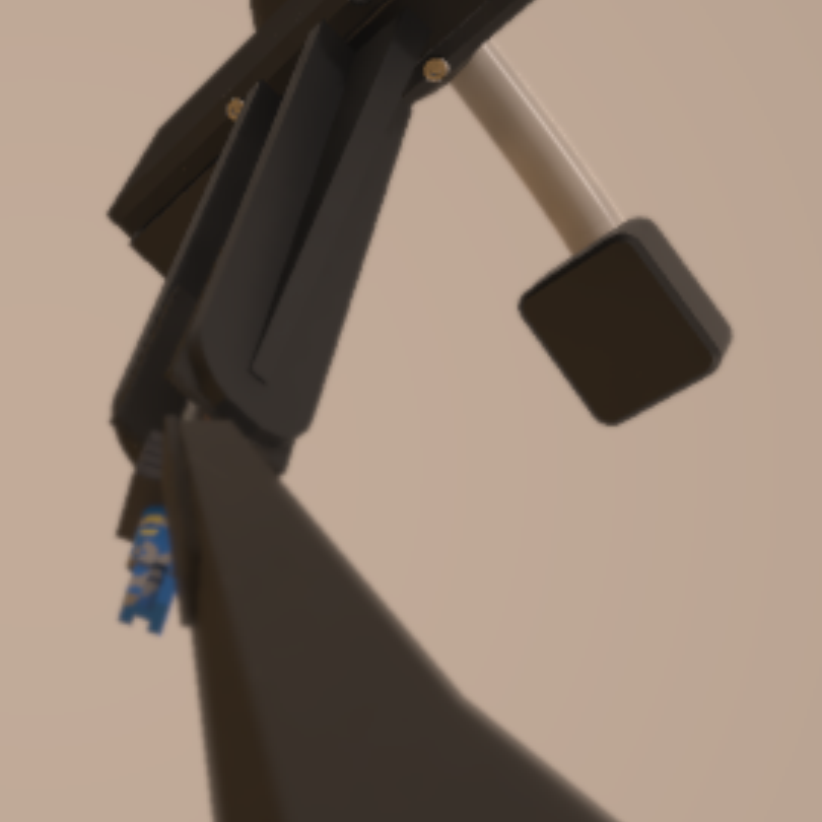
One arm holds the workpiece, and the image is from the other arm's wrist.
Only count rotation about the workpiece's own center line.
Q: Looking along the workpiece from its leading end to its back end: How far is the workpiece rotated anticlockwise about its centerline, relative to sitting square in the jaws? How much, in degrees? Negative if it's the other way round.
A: +29.3

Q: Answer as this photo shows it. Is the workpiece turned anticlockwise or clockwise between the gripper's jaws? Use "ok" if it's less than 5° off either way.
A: anticlockwise
